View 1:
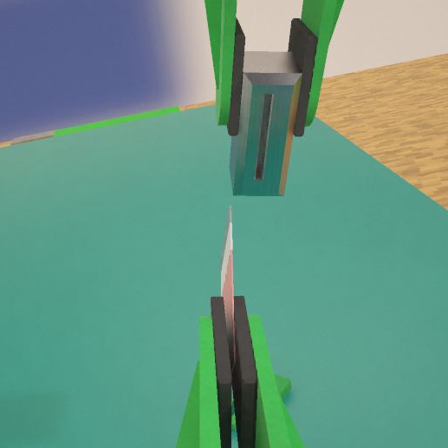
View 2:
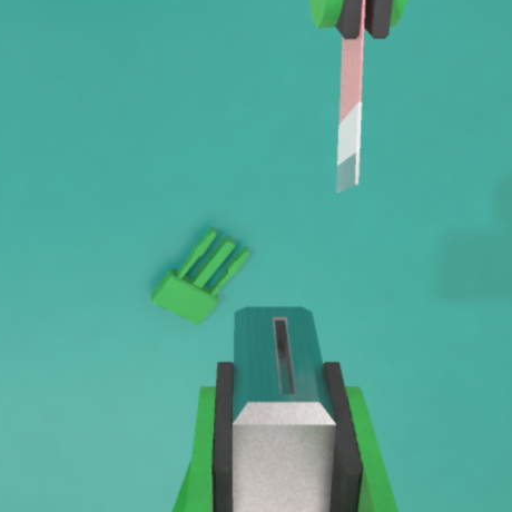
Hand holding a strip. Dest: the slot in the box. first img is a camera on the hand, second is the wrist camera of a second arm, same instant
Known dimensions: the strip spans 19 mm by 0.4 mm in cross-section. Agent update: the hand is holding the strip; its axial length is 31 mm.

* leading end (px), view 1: (225, 233)
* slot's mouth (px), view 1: (263, 139)
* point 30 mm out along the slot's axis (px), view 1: (283, 215)
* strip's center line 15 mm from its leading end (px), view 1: (226, 298)
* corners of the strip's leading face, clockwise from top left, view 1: (229, 206), (231, 206), (222, 257), (220, 257)
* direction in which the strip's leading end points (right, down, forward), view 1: [0.03, -0.84, 0.54]
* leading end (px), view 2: (346, 188)
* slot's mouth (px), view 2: (283, 351)
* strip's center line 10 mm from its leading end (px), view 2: (349, 115)
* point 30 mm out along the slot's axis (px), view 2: (290, 129)
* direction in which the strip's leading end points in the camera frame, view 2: [-0.02, 0.99, 0.12]
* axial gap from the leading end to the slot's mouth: 19.4 mm
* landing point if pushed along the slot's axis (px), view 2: (337, 312)
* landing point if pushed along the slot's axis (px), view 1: (220, 185)

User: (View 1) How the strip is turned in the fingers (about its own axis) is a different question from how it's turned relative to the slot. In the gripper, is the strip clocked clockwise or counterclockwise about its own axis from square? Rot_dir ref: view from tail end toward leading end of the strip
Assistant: clockwise

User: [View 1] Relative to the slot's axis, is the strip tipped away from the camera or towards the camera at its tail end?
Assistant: away

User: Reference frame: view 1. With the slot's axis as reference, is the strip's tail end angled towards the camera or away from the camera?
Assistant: away

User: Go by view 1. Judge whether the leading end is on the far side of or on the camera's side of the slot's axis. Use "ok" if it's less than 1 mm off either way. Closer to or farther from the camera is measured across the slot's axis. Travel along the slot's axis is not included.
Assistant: far side

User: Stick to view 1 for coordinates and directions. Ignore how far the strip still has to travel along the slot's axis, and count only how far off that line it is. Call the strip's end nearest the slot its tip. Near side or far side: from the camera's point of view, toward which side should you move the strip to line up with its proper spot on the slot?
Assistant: Near side

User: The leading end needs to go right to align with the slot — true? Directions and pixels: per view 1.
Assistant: yes

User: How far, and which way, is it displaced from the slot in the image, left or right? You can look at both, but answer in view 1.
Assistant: 11.4 mm left

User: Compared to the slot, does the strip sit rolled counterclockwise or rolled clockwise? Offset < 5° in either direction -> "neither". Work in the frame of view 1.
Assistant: neither

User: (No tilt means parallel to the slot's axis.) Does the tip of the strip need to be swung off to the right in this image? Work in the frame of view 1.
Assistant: No.

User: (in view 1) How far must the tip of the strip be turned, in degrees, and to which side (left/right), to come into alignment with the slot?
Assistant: 5.6 degrees, left

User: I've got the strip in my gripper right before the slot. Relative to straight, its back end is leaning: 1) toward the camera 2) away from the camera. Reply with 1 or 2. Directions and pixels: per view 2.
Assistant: 2

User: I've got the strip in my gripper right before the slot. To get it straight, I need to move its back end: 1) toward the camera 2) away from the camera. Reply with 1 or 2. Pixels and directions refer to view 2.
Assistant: 1
